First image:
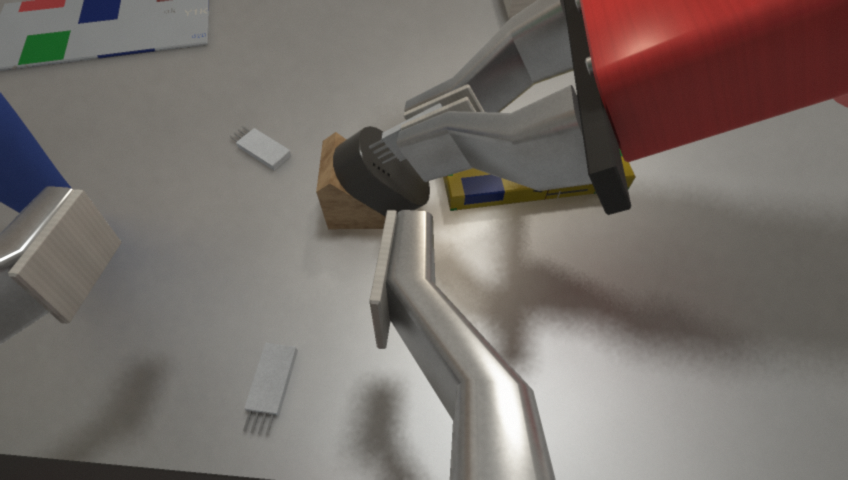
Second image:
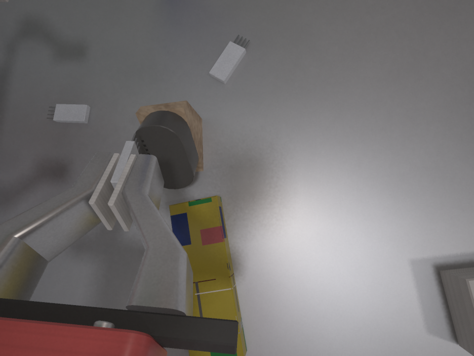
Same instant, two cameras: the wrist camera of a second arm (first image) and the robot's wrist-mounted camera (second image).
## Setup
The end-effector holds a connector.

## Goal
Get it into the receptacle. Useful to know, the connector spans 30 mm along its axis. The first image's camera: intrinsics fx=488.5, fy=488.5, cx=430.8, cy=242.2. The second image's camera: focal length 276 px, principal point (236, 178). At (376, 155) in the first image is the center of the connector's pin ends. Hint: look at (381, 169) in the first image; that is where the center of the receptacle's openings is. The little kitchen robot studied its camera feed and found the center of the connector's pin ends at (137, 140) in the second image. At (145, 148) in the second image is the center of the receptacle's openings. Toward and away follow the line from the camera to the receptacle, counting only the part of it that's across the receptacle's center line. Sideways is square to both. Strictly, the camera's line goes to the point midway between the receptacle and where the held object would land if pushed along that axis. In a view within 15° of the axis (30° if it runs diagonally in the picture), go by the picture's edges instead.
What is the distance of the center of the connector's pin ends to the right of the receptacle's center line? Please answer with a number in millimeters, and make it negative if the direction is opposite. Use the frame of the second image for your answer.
-4.8

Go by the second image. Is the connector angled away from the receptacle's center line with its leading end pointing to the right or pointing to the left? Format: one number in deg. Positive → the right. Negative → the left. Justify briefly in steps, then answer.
Leading end at (137, 140)
10 mm back along its center line: (132, 155)
If it were straight, that would be at (129, 153)
The difference has a component of 3.6 px to the right
At about 2.47 px/mm, that's 3.6 / 2.47 = 1.5 mm
Its back end leans asin(1.5 / 10) = 9° that way, so its leading end points to the left
Final answer: -9

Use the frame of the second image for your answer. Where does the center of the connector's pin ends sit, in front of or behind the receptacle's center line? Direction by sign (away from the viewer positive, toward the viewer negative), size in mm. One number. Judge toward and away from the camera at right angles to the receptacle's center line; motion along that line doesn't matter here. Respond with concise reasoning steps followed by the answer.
The second image: leading end at (137, 140), receptacle at (145, 148)
The first image: leading end at (376, 155), receptacle at (381, 169)
Let g be the gap along the axis, d the offset away from the second image's camera, and s the offset to the right in the second image
s ≈ -4.8 mm
In the second image it looks -1.2 mm out along the axis: 0.66 g + 0.75 d + 0.02 s = -1.2
In the first image it looks 0.9 mm out along the axis: 0.83 g - 0.05 d + 0.56 s = 0.9
Solving: g = 4.0 mm, d = -5.0 mm
Final answer: -5.0

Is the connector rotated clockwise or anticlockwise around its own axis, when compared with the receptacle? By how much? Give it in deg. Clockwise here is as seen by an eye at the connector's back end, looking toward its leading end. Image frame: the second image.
11° clockwise
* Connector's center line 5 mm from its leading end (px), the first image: (387, 149)
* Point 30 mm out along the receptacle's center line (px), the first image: (445, 132)
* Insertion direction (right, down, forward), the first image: [-0.77, 0.34, 0.54]
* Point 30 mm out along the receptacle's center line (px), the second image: (121, 190)
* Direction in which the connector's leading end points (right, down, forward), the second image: [-0.01, -0.75, 0.66]
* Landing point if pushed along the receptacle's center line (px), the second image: (140, 135)
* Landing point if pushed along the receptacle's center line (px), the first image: (368, 159)

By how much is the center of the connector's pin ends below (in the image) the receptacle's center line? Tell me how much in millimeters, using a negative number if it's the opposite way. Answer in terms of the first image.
-5.5

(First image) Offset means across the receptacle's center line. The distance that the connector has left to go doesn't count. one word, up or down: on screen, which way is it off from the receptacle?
up
